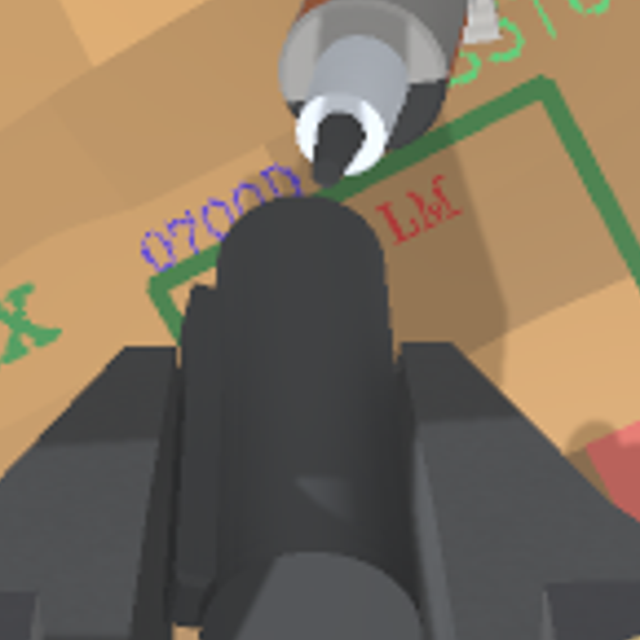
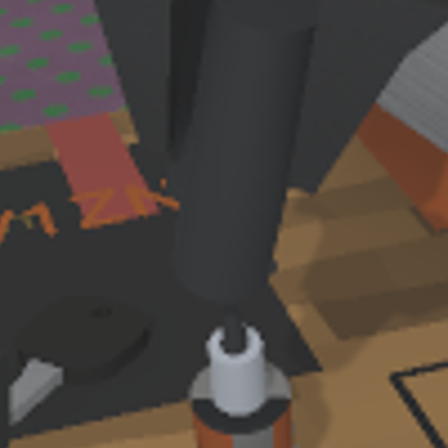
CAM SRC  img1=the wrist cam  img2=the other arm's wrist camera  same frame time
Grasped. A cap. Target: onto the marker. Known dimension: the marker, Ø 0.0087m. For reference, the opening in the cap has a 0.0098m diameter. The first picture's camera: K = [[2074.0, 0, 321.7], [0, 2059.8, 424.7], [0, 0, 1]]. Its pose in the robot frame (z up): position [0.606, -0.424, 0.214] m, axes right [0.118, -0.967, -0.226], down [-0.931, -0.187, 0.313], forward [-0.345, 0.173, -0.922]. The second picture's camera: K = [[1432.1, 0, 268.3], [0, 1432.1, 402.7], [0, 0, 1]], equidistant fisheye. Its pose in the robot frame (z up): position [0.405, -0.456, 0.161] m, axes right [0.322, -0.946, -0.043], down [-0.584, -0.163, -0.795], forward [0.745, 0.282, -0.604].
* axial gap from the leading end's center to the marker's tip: 12.0 mm
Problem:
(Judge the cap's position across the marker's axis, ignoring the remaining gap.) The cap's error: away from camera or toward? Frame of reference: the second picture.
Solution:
Toward the camera.
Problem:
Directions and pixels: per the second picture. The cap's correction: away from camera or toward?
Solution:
Away from the camera.
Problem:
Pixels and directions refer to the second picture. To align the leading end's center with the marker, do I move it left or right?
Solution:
right
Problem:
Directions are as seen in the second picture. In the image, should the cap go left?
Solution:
No
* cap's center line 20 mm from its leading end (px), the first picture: (304, 400)
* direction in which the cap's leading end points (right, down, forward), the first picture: [-0.02, -0.55, 0.84]
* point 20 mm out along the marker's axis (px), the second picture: (221, 212)
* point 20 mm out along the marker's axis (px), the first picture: (281, 291)
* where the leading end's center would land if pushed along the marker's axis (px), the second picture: (227, 322)
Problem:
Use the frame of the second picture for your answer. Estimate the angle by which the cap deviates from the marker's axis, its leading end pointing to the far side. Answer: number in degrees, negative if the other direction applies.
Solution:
+3
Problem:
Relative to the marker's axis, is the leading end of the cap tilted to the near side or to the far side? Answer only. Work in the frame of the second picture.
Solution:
far side
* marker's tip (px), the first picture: (325, 174)
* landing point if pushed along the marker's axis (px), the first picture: (326, 199)
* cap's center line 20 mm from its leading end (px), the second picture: (239, 163)
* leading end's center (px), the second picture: (221, 265)
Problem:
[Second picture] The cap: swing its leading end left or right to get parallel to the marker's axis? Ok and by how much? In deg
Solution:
11° right
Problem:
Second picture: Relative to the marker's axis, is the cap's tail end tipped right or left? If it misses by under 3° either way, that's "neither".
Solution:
right
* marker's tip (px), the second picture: (231, 310)
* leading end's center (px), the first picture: (300, 267)
